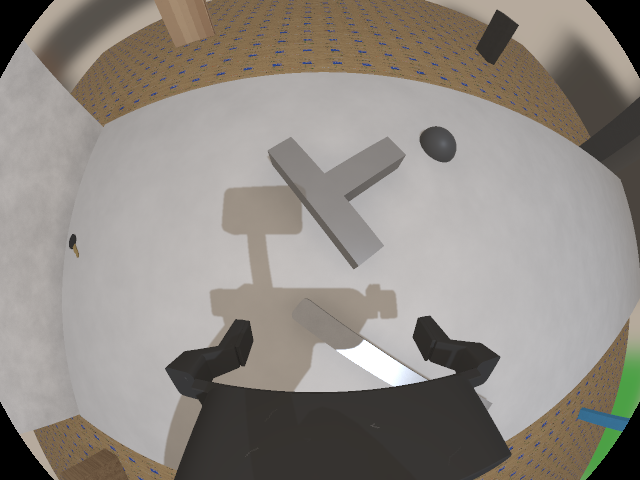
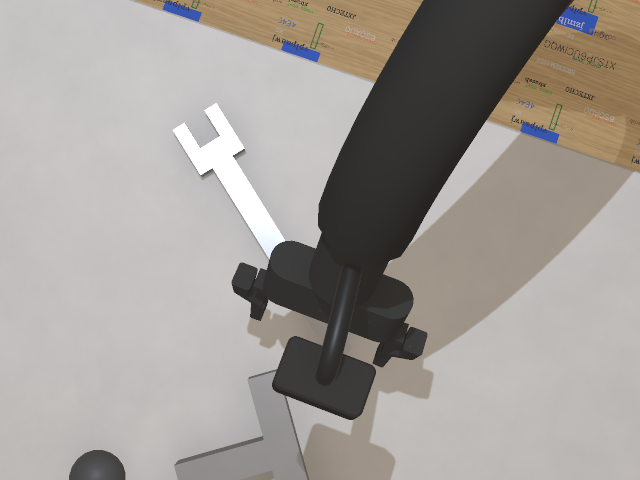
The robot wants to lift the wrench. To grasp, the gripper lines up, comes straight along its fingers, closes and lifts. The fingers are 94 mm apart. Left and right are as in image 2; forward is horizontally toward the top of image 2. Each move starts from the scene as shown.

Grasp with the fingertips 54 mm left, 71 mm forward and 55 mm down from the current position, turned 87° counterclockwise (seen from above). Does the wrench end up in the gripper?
No

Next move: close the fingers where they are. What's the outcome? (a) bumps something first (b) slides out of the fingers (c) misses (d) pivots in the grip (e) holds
c

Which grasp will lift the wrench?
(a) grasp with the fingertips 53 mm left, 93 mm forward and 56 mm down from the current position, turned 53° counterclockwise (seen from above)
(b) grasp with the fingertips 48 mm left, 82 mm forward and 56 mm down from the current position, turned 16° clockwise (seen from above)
(a)
